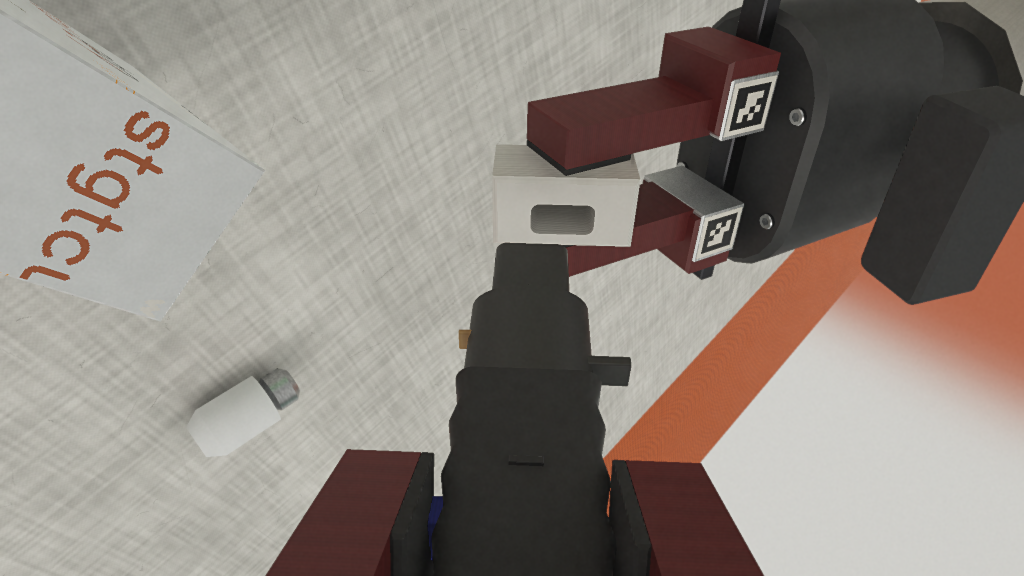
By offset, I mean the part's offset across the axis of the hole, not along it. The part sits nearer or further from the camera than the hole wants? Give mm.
Nearer, 7 mm.
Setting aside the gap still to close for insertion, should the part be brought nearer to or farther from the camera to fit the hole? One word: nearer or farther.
farther
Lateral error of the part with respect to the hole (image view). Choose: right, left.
Left
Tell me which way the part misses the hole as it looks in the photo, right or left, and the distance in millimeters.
Left, 8 millimeters
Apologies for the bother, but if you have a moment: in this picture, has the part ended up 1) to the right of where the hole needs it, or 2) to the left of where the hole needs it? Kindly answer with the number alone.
2
